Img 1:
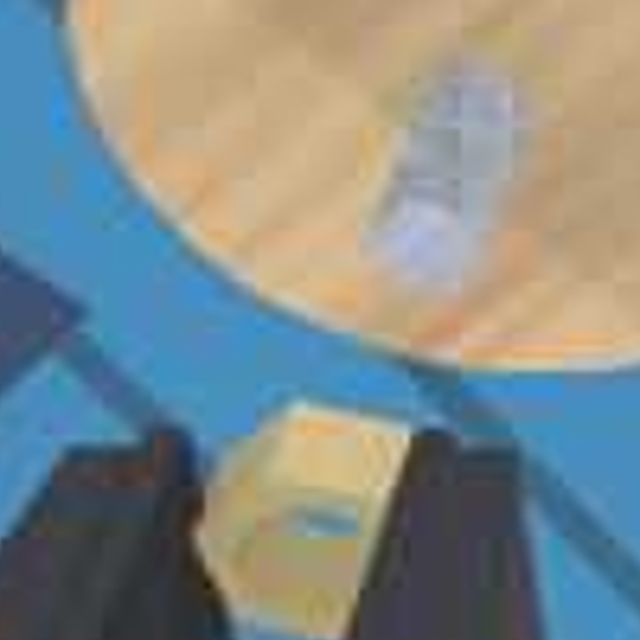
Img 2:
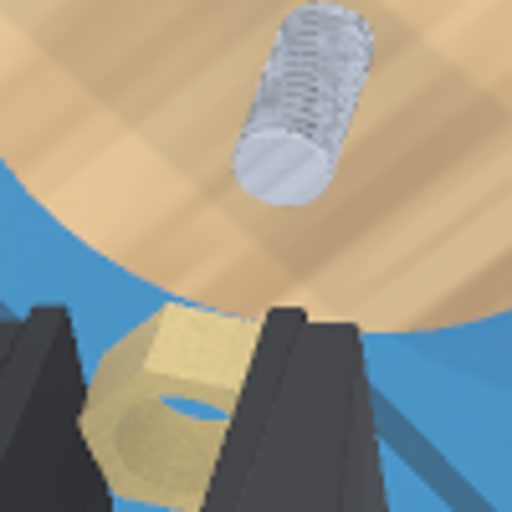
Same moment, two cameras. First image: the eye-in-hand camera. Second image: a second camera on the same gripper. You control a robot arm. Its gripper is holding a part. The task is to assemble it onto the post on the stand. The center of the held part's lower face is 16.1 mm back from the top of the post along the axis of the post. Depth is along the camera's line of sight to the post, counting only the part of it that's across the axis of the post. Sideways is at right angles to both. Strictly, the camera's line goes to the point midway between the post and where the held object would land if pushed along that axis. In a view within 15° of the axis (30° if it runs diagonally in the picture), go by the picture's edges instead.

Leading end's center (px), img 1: (340, 482)
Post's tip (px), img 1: (423, 253)
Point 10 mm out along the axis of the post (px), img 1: (373, 390)
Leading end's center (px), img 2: (208, 373)
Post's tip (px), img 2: (280, 170)
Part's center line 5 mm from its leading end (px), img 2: (183, 444)
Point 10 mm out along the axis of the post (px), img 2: (237, 292)
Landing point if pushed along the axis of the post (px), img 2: (280, 170)
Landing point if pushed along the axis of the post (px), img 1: (423, 253)
